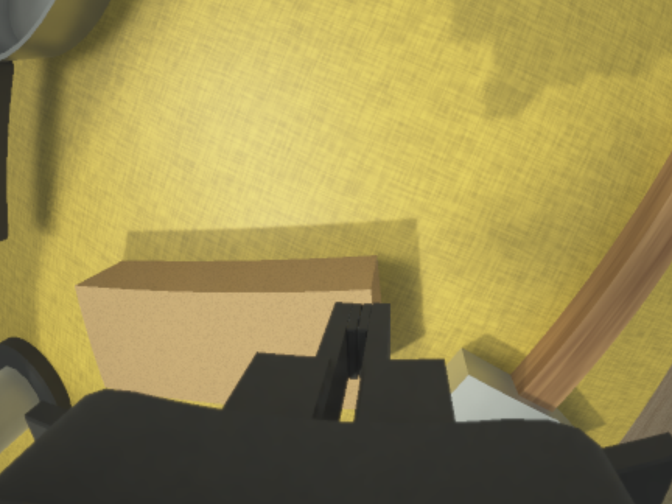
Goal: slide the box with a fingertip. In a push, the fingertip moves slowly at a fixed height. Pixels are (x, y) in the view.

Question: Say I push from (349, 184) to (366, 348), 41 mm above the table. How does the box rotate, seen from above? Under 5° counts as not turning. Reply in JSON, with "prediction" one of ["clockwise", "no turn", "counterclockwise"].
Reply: {"prediction": "clockwise"}
